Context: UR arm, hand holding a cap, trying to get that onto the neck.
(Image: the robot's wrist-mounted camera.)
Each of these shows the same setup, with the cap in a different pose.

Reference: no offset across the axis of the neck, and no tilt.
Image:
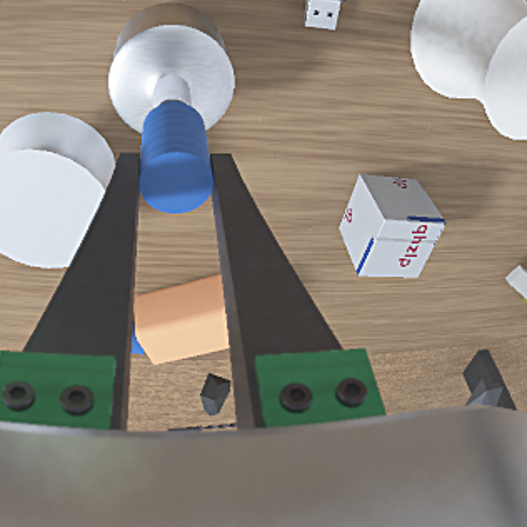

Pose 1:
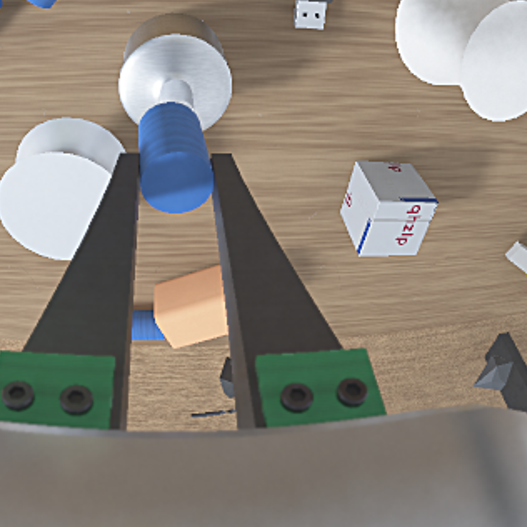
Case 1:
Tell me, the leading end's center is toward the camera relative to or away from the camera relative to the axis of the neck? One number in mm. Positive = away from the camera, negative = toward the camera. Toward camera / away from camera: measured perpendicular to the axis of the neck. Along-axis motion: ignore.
-9
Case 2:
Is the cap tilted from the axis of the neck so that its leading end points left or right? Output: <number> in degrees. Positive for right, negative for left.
-3

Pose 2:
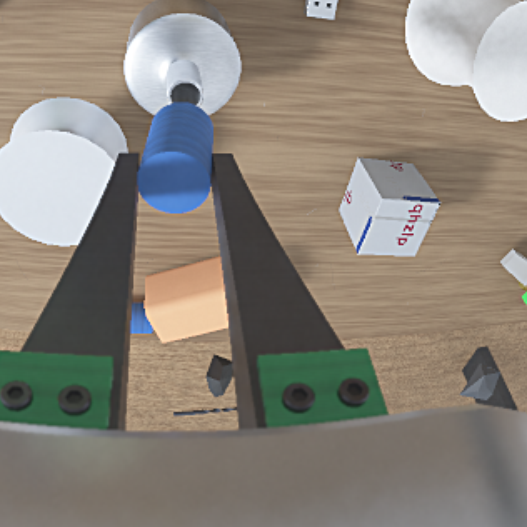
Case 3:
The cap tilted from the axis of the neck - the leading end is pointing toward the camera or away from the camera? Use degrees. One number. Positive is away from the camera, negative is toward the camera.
1
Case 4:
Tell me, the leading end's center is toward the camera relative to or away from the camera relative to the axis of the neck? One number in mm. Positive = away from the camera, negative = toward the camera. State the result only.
0
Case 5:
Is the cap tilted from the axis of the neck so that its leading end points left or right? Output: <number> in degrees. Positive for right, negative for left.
7

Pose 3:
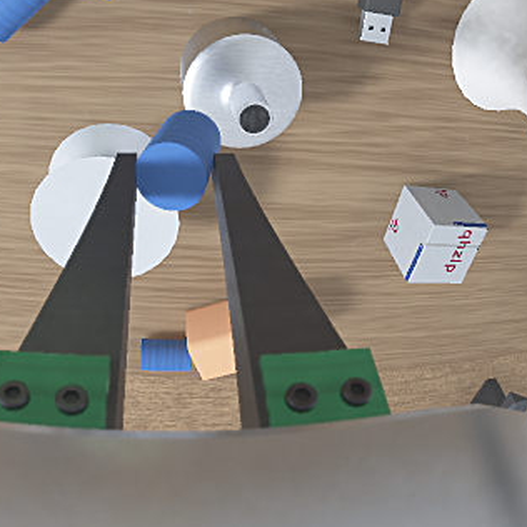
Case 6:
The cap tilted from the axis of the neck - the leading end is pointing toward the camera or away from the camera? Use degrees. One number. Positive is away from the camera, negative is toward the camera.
9
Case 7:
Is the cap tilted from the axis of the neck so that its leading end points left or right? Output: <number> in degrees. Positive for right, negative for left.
11

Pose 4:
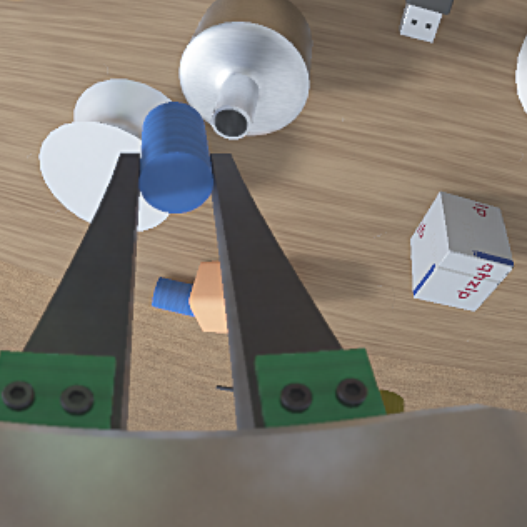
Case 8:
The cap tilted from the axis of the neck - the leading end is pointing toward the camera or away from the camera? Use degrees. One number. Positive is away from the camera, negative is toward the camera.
13
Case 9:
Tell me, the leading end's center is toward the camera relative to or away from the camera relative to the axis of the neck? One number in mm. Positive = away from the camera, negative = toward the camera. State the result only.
5
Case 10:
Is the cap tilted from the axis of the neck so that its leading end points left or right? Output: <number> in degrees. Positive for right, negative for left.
-14
